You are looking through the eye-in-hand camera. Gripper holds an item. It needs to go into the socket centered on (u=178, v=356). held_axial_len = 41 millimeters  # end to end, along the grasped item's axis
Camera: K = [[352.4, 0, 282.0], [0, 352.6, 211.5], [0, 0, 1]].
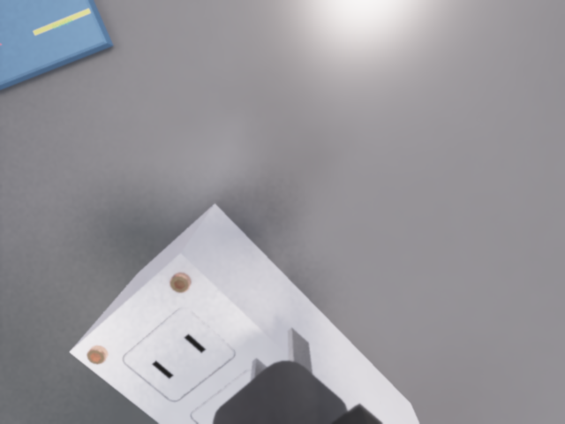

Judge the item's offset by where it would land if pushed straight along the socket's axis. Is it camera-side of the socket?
Yes.
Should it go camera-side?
No.
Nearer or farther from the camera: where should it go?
farther
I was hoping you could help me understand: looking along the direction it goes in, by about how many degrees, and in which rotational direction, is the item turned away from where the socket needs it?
3° counterclockwise
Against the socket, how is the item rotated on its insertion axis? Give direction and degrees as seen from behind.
Anticlockwise 3°
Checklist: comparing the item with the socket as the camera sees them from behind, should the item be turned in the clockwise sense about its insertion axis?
Yes
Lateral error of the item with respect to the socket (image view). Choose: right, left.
Right
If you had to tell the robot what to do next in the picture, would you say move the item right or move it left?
I'd say move it left.
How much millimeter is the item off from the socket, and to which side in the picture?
25.9 mm to the right
